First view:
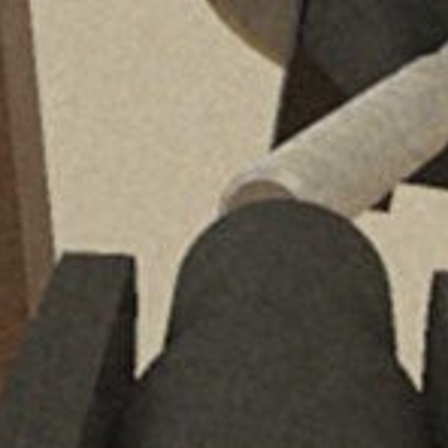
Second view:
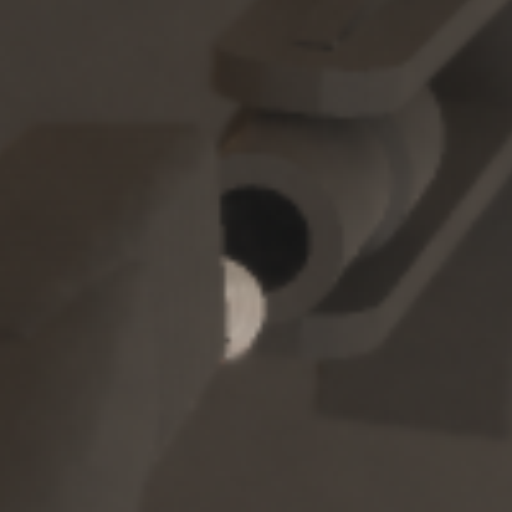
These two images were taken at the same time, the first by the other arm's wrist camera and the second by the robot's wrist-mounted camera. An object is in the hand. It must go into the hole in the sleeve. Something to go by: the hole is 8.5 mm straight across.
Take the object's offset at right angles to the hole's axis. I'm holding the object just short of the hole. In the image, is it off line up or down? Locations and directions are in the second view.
down
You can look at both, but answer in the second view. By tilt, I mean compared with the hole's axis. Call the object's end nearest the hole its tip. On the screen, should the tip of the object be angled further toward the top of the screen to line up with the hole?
Yes
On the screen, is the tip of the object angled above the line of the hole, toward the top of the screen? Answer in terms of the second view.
No
